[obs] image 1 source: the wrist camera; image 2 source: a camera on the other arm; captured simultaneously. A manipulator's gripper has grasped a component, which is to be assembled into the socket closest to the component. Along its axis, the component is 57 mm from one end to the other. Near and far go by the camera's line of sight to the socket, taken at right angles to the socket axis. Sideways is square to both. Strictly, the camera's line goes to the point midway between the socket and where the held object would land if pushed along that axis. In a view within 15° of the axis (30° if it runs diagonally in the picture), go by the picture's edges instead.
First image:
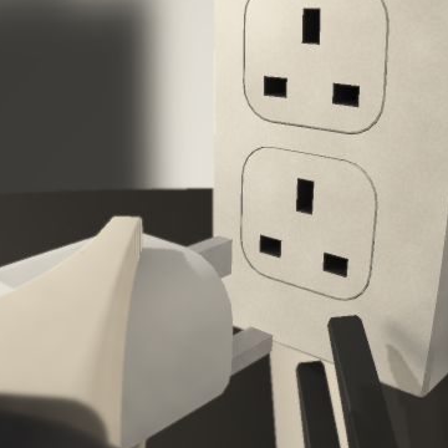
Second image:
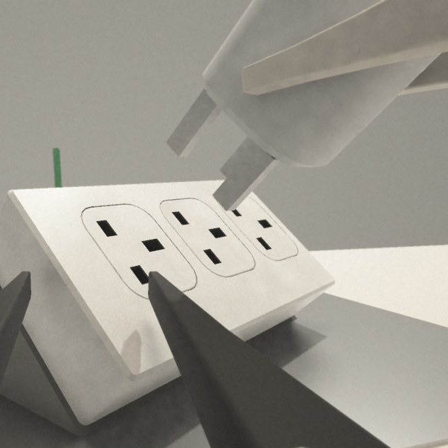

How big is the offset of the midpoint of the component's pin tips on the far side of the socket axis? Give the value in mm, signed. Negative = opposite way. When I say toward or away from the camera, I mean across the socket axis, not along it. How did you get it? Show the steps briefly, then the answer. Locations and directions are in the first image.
The first image: leading end at [225, 285], socket at [303, 222]
The second image: leading end at [216, 176], socket at [140, 247]
Let g be the gap along the axis, d the offset away from the first image's camera, and s the offset downward in the first image
s ≈ 6.8 mm
In the first image it looks 21.4 mm out along the axis: 0.6 g + 0.8 d - 0.02 s = 21.4
In the second image it looks 30.6 mm out along the axis: 0.84 g - 0.06 d - 0.54 s = 30.6
Solving: g = 40.6 mm, d = -3.5 mm
So: -3.5

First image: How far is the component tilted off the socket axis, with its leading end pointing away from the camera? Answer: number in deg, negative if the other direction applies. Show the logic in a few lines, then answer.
Leading end at [225, 285]
20 mm back along its center line: [162, 313]
If it were straight, that would be at [162, 313]
The difference has a component of 0.0 px nearer to the camera
At about 3.06 px/mm, that's 0.0 / 3.06 = 0.0 mm
Its back end leans asin(0.0 / 20) = 0° that way
So: 0

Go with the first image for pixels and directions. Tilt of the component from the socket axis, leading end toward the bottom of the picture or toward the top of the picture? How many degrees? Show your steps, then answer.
Leading end at [225, 285]
20 mm back along its center line: [162, 313]
If it were straight, that would be at [162, 313]
The difference has a component of 0.0 px toward the bottom of the picture
At about 4.87 px/mm, that's 0.0 / 4.87 = 0.0 mm
Its back end leans asin(0.0 / 20) = 0° that way
So: 0°
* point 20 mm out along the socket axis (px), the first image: [259, 240]
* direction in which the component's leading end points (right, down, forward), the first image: [0.66, -0.29, 0.69]
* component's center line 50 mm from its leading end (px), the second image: [355, 10]
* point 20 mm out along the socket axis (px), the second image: [171, 208]
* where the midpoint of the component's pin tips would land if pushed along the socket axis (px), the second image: [143, 262]
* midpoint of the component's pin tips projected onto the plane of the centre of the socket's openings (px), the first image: [322, 241]
